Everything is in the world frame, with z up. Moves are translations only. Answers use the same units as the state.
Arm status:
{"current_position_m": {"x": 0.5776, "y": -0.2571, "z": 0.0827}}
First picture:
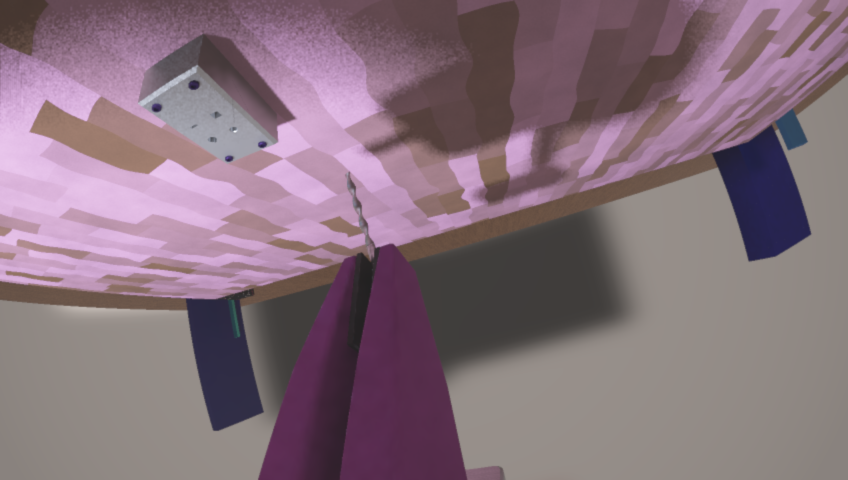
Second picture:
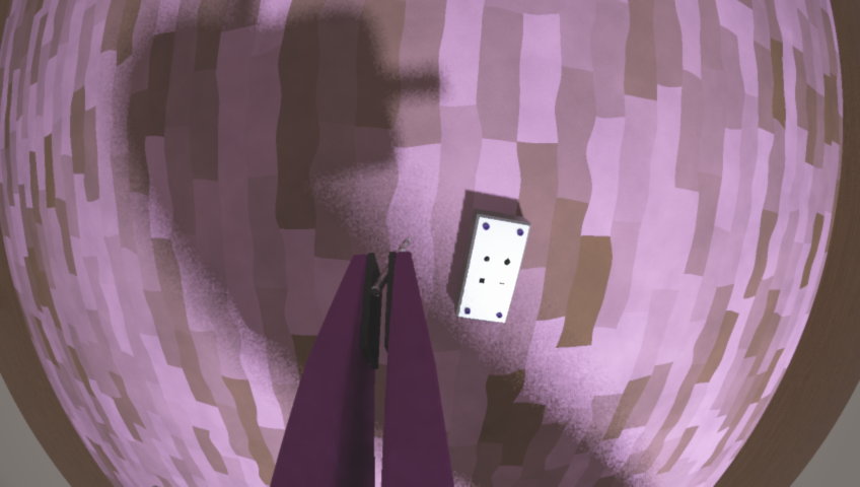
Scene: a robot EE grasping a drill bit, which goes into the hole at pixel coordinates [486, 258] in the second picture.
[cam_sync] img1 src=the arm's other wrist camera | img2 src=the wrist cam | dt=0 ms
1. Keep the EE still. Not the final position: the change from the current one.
{"x": 0.0000, "y": 0.0000, "z": 0.0000}
